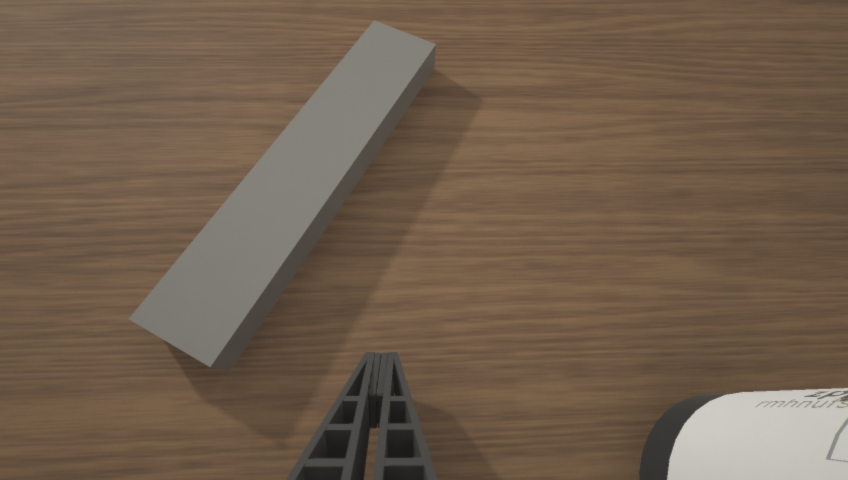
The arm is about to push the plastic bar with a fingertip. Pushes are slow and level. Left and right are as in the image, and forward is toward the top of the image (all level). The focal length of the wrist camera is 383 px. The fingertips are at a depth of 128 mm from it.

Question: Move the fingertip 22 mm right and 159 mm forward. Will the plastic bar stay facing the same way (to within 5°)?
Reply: Yes

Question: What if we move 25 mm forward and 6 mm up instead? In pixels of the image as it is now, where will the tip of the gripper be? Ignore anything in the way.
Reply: [383, 289]

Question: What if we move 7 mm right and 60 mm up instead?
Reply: [398, 340]
